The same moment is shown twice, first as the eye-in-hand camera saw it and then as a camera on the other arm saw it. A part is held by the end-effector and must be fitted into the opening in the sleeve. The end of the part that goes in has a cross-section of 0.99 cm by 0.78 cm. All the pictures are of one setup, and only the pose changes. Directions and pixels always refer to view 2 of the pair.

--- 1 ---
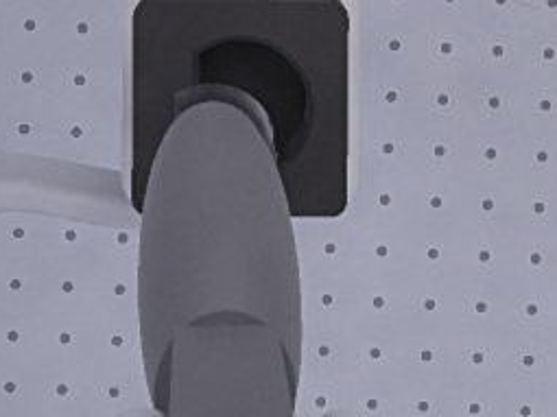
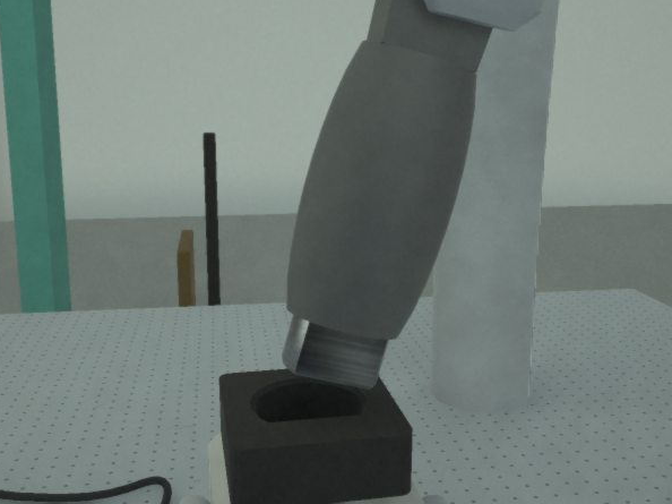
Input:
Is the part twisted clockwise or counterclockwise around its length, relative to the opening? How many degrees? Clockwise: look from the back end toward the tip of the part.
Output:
0.2° counterclockwise

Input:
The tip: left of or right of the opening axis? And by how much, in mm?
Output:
1.9 mm right
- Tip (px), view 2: (327, 372)
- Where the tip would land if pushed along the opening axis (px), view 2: (327, 409)
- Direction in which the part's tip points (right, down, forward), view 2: [-0.27, 0.96, 0.12]

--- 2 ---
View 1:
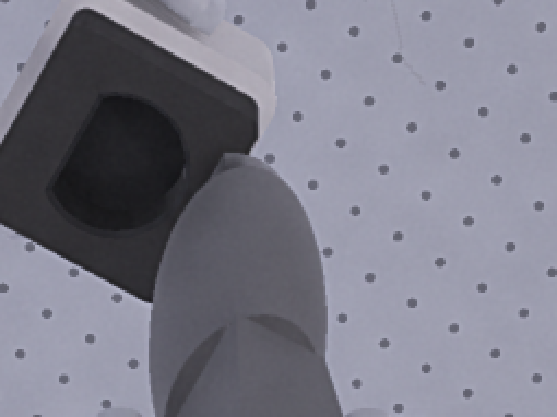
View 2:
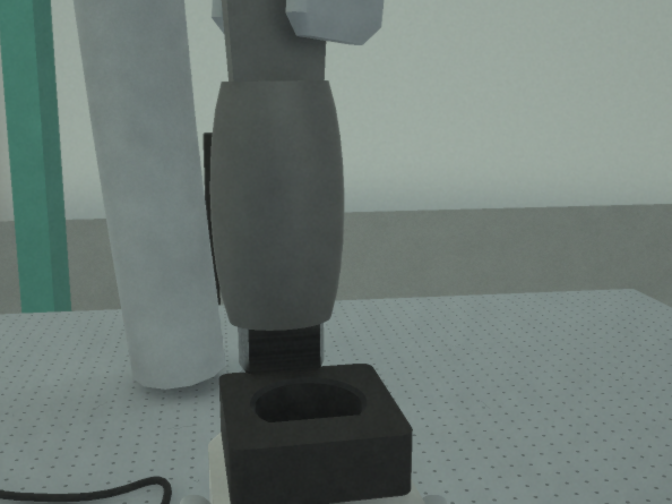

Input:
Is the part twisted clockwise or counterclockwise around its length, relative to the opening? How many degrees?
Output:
0.9° counterclockwise

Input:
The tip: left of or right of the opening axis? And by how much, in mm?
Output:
2.9 mm left
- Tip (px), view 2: (281, 363)
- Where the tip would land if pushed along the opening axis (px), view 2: (281, 365)
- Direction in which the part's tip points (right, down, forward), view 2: [0.01, 0.98, 0.19]

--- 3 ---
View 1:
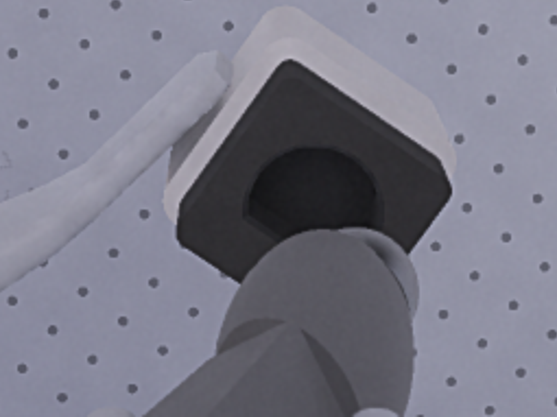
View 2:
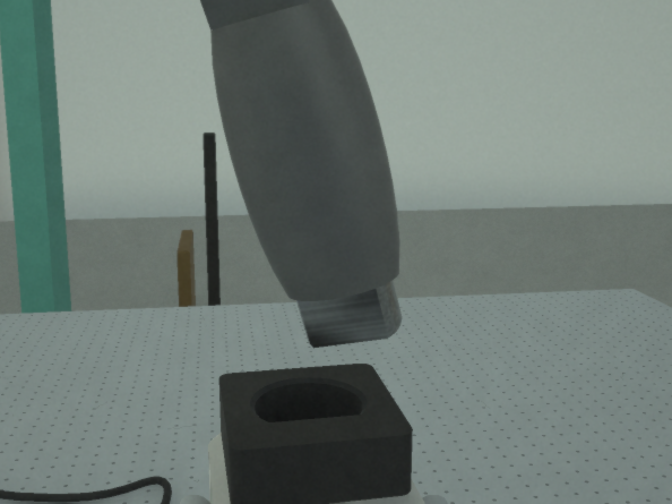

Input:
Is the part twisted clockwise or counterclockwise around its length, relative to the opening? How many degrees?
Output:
26.5° clockwise

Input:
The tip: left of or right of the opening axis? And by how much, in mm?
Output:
4.8 mm right
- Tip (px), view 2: (355, 331)
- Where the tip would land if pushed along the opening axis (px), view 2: (355, 401)
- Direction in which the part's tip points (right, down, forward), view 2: [0.26, 0.93, 0.25]

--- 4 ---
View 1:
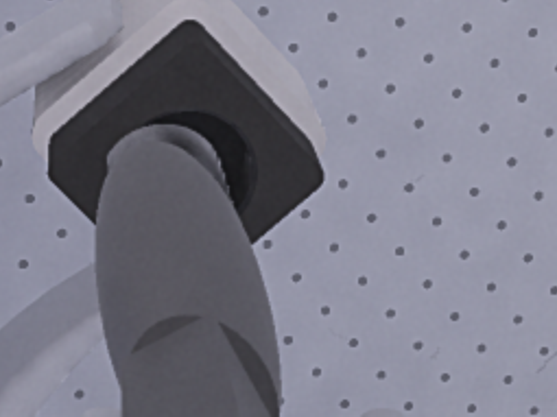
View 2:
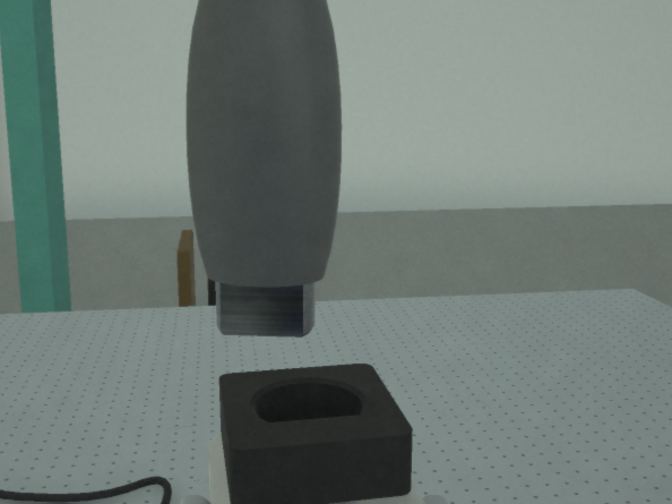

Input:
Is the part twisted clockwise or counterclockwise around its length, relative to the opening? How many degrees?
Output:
14.7° clockwise

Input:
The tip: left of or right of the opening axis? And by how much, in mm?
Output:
4.3 mm left
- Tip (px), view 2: (266, 327)
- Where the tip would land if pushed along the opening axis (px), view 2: (267, 404)
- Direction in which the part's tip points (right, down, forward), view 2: [0.00, 0.98, 0.21]
